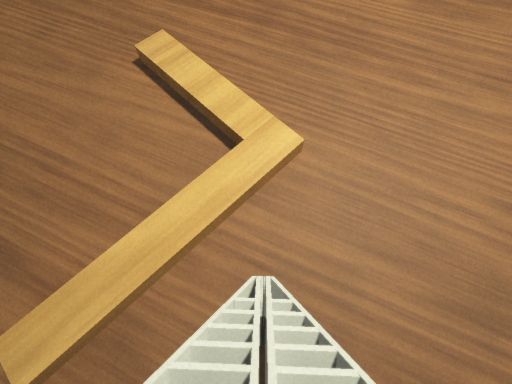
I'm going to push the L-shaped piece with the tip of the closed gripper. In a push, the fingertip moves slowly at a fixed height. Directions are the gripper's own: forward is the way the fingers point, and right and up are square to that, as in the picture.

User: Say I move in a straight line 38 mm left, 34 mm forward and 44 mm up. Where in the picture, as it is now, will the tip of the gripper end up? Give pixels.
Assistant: (195, 176)

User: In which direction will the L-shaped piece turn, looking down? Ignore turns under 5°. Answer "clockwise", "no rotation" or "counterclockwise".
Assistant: no rotation
